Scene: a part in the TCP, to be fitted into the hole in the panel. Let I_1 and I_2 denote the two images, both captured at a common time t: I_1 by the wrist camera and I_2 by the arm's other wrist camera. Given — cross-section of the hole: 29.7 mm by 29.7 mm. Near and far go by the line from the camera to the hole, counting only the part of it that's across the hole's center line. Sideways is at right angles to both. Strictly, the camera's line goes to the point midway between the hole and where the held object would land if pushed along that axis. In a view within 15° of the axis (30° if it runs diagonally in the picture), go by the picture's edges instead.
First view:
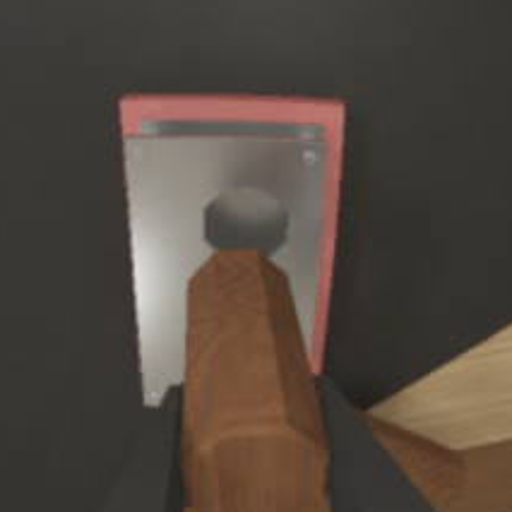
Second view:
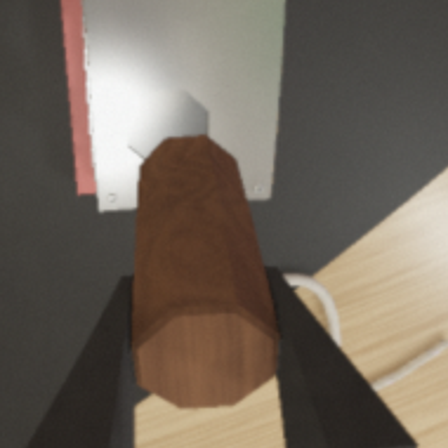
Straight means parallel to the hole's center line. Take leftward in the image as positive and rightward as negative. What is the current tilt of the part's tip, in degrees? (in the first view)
8°
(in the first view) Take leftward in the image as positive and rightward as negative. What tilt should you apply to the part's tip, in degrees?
-8°
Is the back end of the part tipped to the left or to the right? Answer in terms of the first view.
right
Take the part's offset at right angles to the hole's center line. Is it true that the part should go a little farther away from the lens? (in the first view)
No
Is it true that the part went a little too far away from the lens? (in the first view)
Yes
